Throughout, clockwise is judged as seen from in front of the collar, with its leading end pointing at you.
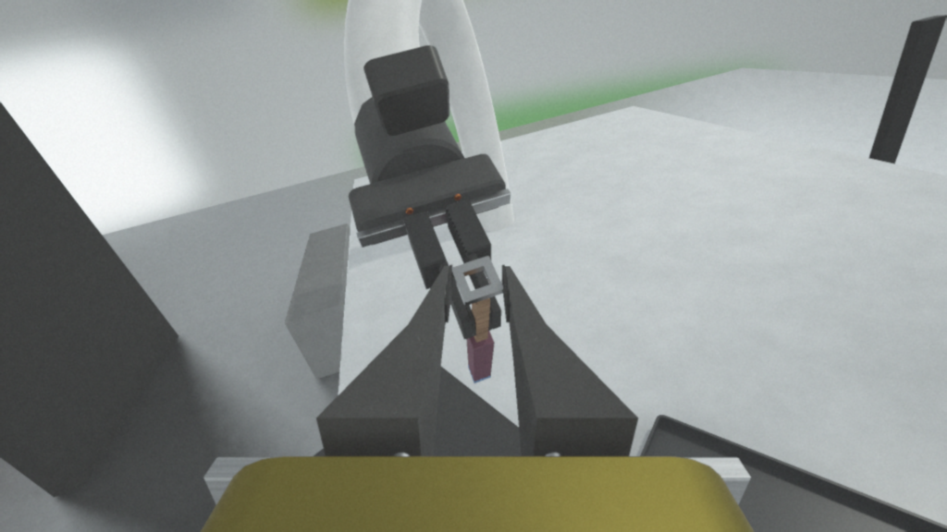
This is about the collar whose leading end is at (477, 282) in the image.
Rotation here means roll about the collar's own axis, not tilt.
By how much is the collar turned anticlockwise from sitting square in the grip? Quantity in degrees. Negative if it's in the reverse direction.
-21
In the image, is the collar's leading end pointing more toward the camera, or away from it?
Away
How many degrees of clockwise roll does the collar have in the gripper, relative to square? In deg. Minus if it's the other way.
21
